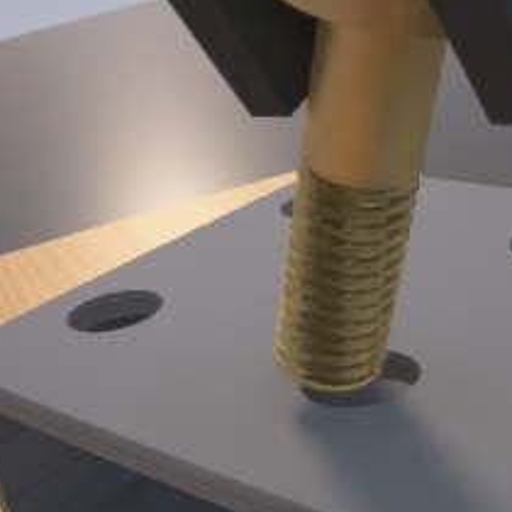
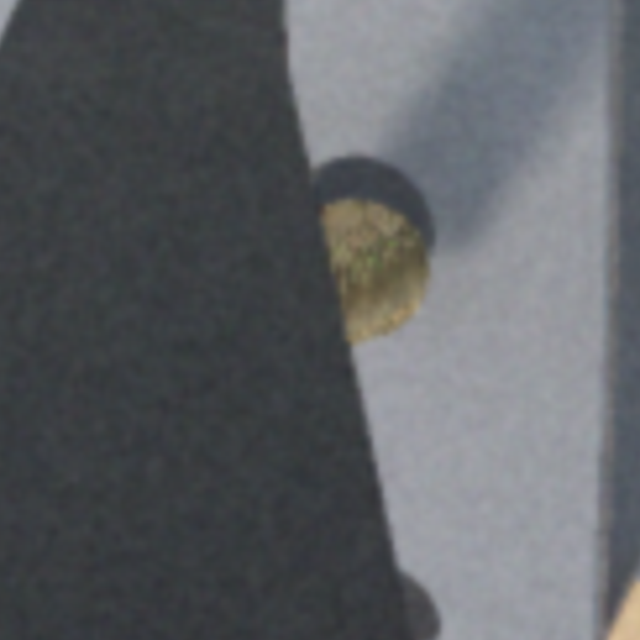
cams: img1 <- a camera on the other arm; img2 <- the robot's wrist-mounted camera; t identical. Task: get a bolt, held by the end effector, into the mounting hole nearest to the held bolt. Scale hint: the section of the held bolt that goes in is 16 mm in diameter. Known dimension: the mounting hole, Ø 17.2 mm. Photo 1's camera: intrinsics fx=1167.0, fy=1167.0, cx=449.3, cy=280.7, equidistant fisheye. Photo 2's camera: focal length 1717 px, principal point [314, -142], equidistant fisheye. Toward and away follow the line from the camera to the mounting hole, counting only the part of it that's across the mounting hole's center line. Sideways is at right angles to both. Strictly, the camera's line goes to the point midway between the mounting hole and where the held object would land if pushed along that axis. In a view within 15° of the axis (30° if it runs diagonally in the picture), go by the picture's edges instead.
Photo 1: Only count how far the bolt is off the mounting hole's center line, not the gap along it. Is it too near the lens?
No
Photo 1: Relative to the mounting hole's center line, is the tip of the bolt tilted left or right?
Left
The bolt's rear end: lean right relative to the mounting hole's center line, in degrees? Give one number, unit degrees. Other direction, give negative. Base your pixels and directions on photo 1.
14
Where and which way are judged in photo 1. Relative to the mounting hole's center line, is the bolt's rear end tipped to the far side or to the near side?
Near side
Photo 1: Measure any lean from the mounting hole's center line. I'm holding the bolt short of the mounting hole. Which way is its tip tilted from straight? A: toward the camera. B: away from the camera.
B
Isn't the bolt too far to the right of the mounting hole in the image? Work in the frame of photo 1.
No
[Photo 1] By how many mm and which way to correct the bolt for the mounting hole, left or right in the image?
4 mm right
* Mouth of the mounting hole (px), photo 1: [360, 377]
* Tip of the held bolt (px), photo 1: [329, 358]
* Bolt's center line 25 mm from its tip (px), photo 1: [352, 211]
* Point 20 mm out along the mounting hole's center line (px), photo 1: [340, 246]
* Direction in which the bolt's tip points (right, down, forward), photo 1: [-0.18, 0.80, 0.57]
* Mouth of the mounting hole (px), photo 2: [364, 225]
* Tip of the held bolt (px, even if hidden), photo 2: [367, 269]
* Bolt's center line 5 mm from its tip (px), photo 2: [351, 272]
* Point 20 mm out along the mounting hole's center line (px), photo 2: [292, 297]
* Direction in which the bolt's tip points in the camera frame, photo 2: [0.38, 0.16, 0.91]
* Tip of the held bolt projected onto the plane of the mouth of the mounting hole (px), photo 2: [375, 260]
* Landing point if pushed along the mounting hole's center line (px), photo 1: [331, 375]
